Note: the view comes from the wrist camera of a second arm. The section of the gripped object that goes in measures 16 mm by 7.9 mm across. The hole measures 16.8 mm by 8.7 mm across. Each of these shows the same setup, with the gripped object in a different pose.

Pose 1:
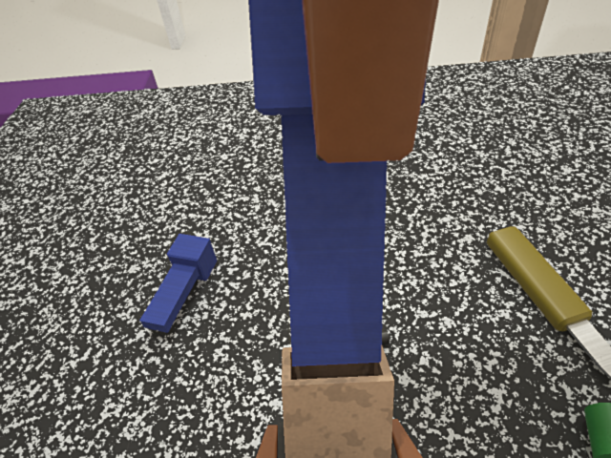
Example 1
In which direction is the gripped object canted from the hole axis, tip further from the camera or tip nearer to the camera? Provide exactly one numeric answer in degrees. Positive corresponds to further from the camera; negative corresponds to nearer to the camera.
0

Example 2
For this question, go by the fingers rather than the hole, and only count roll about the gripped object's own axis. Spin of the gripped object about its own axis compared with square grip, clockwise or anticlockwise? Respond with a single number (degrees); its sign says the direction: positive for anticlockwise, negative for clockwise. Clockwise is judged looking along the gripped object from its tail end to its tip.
0

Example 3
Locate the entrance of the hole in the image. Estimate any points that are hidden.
(334, 363)

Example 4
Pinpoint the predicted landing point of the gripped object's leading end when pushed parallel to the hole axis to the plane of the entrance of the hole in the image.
(334, 363)

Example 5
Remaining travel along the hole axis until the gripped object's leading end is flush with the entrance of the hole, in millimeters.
3 mm

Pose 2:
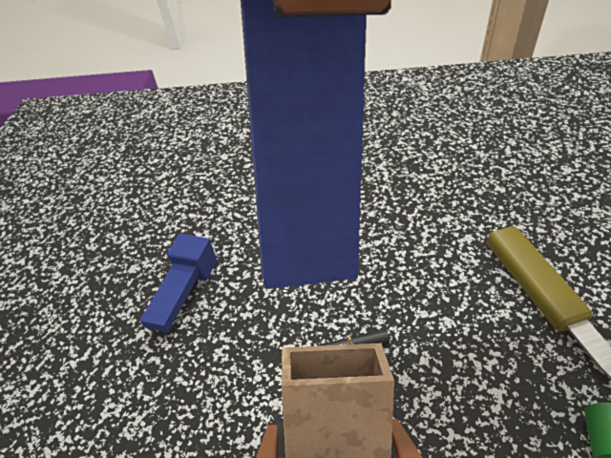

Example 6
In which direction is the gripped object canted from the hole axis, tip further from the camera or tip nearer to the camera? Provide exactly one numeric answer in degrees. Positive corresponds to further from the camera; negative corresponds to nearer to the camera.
+7

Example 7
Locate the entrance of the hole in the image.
(334, 363)

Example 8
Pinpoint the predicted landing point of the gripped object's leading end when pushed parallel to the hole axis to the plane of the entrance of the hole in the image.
(310, 363)

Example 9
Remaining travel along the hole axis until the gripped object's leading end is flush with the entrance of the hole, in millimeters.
19 mm

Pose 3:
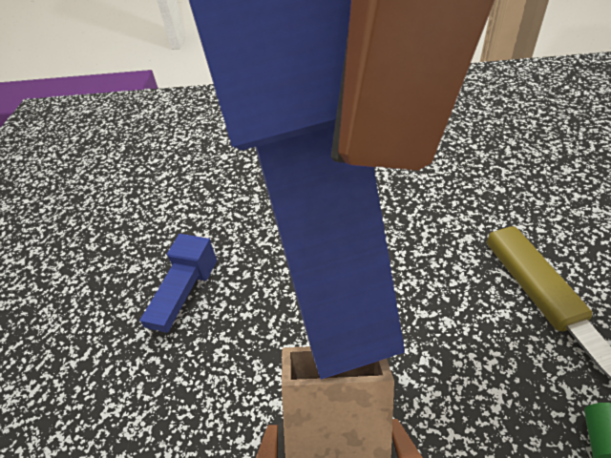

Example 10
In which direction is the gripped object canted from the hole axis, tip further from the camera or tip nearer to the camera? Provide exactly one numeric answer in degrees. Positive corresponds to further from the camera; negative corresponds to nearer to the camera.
+6

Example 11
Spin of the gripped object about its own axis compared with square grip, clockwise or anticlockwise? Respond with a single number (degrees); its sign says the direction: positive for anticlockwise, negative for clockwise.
-11

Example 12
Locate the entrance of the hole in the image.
(334, 363)

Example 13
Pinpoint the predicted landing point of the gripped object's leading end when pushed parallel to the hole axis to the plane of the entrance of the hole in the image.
(356, 363)

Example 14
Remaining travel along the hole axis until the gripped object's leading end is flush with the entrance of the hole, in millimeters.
3 mm

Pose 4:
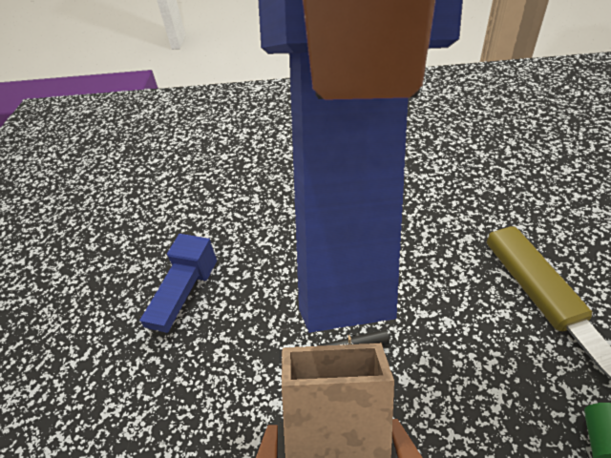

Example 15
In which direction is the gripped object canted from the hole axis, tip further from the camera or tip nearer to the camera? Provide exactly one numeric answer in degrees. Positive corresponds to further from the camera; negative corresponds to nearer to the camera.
+2

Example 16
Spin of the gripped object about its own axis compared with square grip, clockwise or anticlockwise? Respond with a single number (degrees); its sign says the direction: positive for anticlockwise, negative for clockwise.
+20

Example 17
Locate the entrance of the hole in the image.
(334, 363)

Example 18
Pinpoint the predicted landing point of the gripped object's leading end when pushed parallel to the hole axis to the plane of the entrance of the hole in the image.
(346, 363)

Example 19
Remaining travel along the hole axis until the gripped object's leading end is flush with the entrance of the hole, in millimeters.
11 mm

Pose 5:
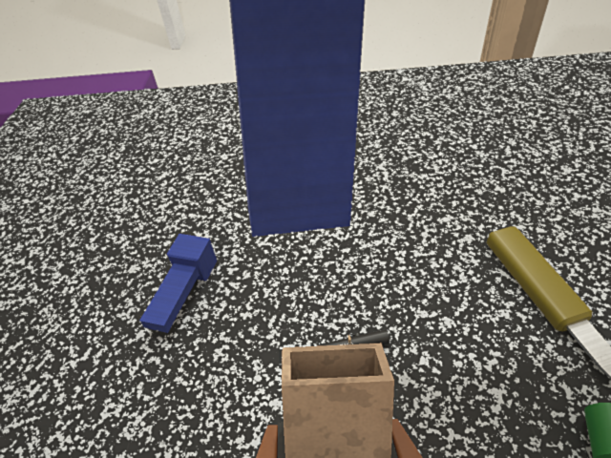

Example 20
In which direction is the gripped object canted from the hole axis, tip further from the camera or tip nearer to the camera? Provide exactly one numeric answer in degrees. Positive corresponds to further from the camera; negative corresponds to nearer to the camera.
+16

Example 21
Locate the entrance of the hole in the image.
(334, 363)

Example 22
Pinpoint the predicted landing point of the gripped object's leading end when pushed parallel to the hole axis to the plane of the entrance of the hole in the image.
(303, 365)

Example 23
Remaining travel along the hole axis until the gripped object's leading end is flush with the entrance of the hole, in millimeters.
29 mm

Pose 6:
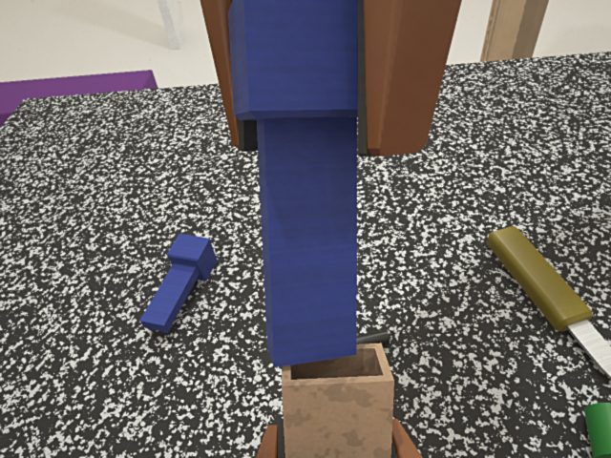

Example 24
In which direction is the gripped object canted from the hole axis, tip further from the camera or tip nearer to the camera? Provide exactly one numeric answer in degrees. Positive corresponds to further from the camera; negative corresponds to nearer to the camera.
-6

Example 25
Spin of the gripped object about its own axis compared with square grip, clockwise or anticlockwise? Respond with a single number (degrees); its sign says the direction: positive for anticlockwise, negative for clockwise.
-28

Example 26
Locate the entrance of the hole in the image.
(334, 363)

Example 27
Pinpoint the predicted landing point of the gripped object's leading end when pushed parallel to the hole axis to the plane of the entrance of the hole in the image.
(311, 354)

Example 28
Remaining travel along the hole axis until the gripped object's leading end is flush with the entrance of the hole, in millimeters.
1 mm

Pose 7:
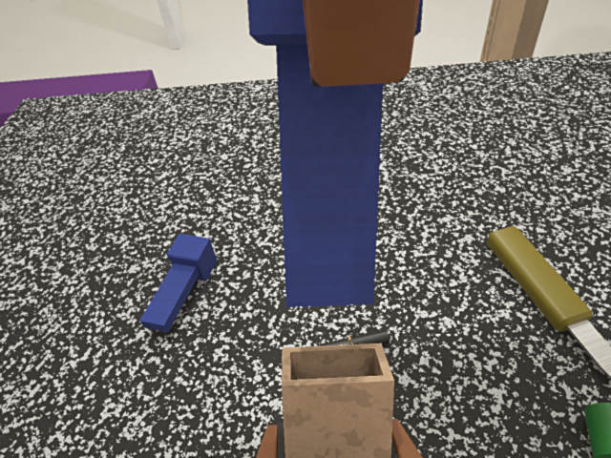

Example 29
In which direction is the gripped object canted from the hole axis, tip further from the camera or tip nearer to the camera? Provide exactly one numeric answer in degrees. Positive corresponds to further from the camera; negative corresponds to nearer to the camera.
+3

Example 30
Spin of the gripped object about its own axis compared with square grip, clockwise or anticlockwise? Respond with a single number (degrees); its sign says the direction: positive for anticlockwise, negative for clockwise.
0

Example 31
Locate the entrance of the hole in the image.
(334, 363)

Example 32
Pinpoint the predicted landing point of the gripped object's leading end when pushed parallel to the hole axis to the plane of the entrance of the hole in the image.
(329, 349)

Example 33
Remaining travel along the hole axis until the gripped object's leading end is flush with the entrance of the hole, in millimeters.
12 mm

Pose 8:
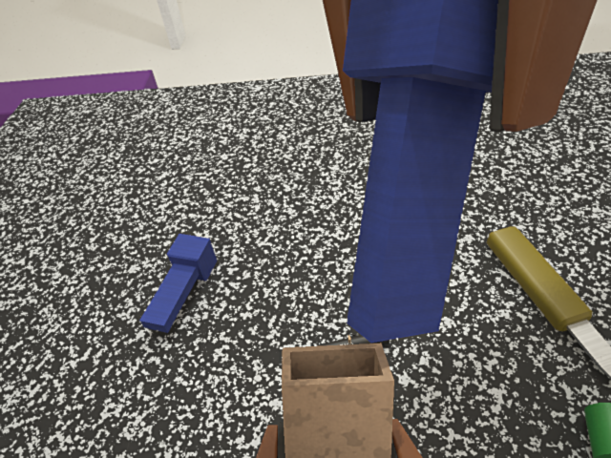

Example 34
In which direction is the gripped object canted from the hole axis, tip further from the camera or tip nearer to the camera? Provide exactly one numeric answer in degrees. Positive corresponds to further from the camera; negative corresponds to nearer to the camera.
-6

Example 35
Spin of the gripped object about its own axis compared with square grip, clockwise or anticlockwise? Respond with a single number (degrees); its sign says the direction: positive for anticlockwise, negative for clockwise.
-12

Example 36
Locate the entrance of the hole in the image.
(334, 363)

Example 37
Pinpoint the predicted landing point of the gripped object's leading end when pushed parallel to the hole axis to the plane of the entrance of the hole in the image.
(391, 354)

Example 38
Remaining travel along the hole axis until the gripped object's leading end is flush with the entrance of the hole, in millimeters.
6 mm
